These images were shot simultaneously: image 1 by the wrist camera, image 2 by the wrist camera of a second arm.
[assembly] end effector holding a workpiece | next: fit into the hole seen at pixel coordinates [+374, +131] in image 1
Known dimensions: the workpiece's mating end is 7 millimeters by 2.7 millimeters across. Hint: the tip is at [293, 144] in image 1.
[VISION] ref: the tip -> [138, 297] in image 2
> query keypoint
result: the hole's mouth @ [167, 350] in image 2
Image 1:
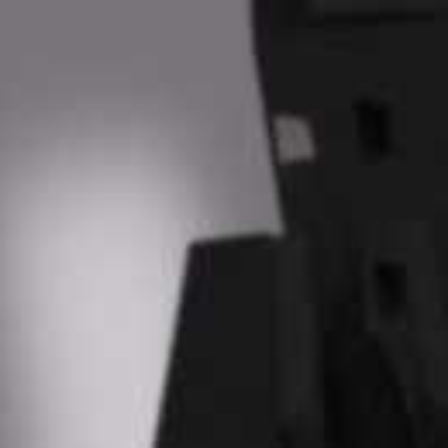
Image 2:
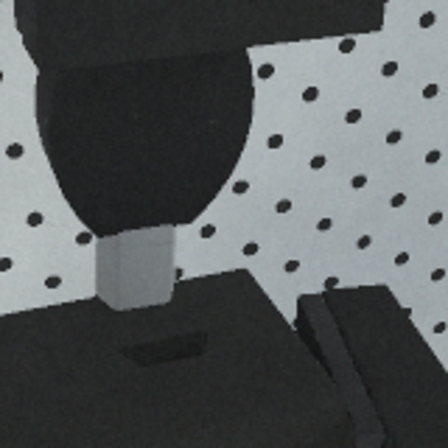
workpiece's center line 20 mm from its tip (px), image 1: [331, 286]
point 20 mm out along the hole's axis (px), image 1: [397, 280]
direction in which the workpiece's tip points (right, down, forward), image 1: [-0.20, -0.47, 0.86]
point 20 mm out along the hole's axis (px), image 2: [159, 121]
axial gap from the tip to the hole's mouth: 0.3 mm
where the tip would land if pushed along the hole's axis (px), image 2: [138, 301]
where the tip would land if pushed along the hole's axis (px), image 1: [293, 142]

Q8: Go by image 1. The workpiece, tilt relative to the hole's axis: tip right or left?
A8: left

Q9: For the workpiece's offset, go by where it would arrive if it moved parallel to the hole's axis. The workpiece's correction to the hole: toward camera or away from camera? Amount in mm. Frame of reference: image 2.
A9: Toward camera, 7.1 mm.
